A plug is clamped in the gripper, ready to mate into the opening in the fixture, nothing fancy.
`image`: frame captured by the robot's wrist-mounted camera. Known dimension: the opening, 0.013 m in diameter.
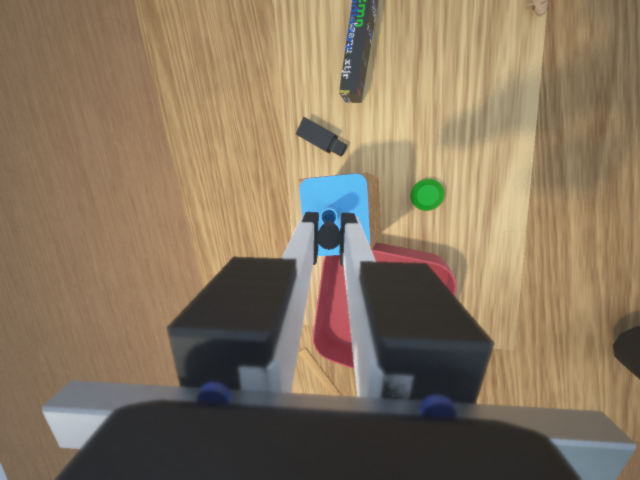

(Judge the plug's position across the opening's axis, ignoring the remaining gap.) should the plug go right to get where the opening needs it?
no

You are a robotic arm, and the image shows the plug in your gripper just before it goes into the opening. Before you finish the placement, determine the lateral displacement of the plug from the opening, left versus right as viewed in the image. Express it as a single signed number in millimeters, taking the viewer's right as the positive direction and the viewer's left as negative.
+2.2 mm

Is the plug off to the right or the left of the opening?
It's off to the right.

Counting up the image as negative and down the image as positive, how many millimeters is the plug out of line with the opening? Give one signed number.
+2.4 mm

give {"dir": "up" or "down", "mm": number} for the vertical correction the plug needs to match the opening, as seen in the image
{"dir": "up", "mm": 2.4}

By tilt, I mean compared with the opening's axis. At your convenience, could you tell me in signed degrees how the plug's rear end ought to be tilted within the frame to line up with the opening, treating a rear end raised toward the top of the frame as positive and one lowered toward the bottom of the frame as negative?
+2.8°
